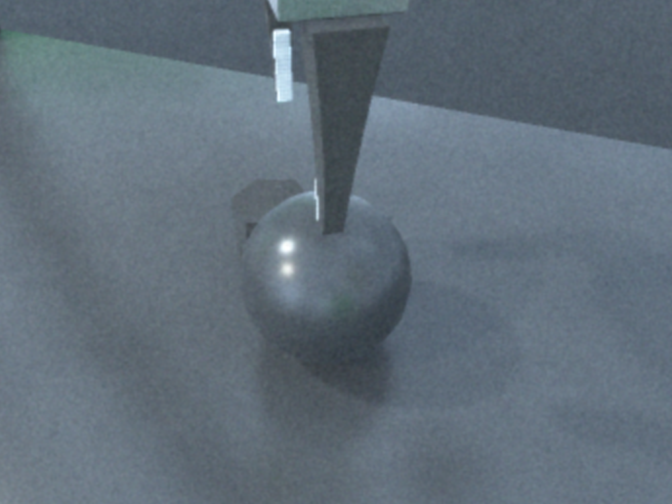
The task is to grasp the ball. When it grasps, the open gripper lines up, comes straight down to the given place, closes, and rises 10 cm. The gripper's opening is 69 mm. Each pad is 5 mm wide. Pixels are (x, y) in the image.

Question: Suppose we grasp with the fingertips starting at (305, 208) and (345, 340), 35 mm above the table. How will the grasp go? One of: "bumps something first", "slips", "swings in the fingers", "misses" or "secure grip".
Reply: secure grip
